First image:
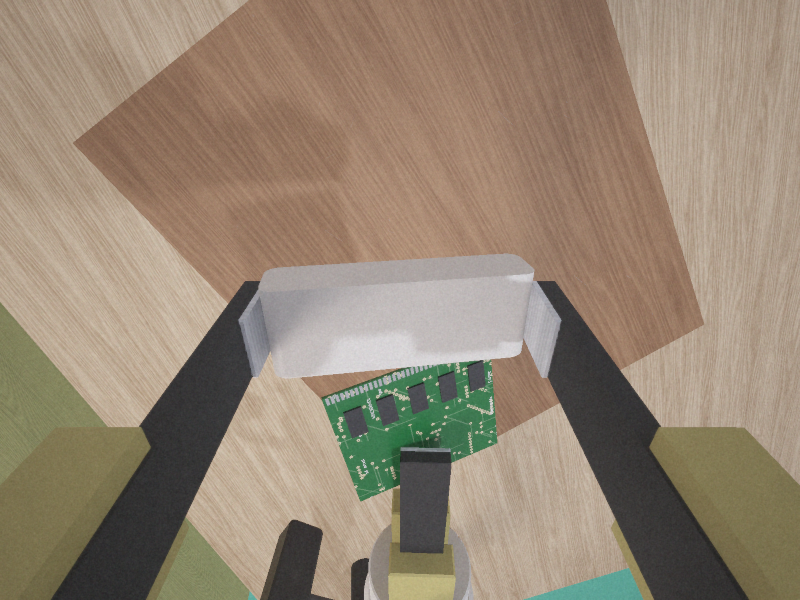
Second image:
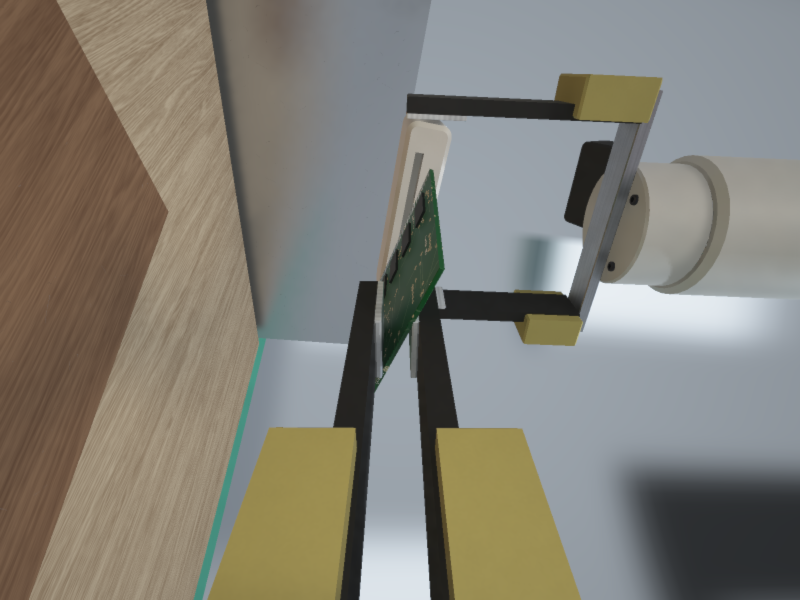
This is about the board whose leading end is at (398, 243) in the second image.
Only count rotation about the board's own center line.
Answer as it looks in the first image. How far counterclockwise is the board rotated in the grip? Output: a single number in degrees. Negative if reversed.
20

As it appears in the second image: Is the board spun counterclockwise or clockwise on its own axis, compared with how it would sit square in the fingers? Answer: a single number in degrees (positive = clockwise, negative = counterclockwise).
20

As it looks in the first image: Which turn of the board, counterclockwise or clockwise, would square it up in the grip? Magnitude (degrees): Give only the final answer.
clockwise, 20°

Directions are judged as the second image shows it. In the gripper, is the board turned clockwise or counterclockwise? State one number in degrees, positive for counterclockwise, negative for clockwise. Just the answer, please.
-20
